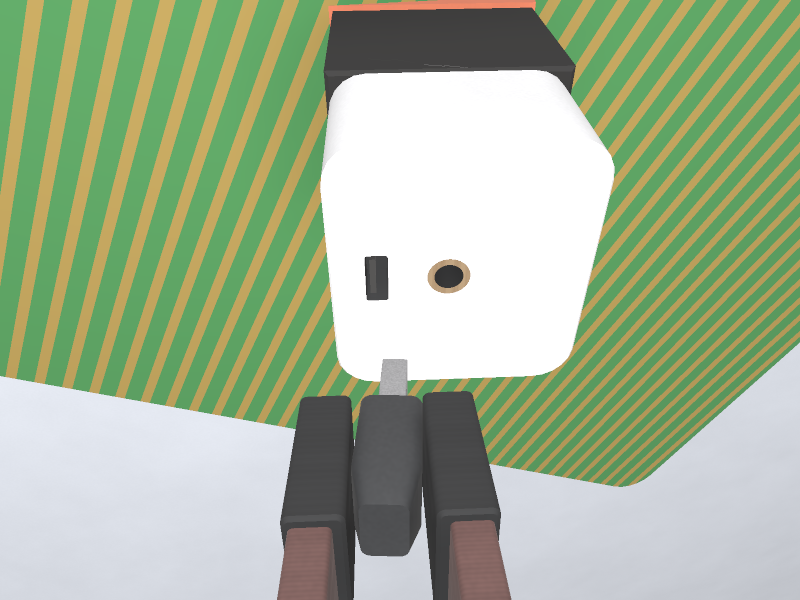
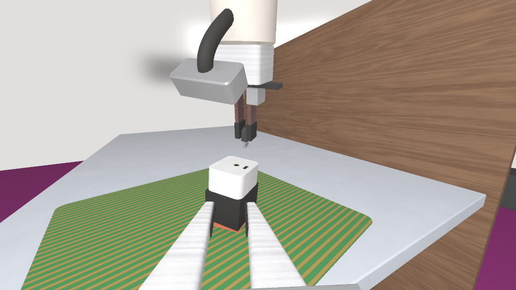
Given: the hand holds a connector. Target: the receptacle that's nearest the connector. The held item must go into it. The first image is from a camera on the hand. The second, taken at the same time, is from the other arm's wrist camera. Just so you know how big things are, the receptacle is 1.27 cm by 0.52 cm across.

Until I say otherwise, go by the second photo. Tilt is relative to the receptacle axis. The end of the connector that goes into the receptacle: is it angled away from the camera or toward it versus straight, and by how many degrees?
Away from the camera, 12°

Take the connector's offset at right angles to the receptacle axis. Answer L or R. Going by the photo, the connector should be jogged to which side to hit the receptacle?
R

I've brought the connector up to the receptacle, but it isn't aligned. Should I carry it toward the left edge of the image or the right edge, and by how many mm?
The right edge, 3.1 mm
